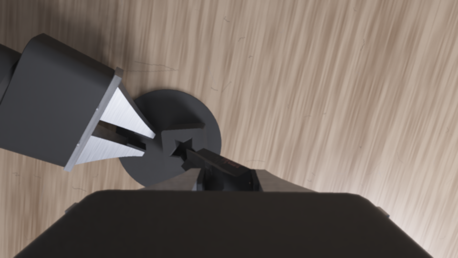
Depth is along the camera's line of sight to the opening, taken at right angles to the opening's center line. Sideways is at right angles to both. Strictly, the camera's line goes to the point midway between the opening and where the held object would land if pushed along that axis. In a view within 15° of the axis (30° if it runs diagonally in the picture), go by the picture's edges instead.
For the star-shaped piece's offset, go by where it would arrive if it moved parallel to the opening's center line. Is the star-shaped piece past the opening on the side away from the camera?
No

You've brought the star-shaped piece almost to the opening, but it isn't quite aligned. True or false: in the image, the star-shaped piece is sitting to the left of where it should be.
False

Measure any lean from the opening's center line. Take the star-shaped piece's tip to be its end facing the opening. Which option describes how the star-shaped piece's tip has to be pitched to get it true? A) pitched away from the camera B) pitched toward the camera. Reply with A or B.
B

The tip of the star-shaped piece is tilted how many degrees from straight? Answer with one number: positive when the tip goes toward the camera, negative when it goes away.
-16°

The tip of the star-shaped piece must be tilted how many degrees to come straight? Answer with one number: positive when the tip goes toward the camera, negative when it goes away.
+16°

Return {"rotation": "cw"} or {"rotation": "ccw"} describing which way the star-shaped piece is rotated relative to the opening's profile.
{"rotation": "cw"}

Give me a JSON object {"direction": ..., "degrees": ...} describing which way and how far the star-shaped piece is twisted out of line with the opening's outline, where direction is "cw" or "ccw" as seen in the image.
{"direction": "cw", "degrees": 4}

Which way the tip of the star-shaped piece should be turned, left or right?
It should be turned to the right.
